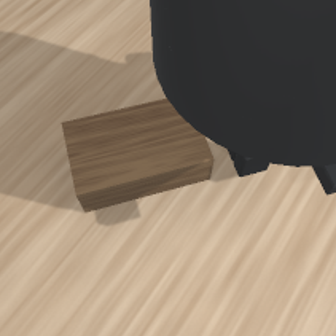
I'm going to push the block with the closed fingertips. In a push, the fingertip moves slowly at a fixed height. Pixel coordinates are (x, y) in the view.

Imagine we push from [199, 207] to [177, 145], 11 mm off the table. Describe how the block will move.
It slides, and turns counterclockwise by about 30° (seen from above).

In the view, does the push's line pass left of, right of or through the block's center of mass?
Right of it

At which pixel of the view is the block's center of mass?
[137, 151]

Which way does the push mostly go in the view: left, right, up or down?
up
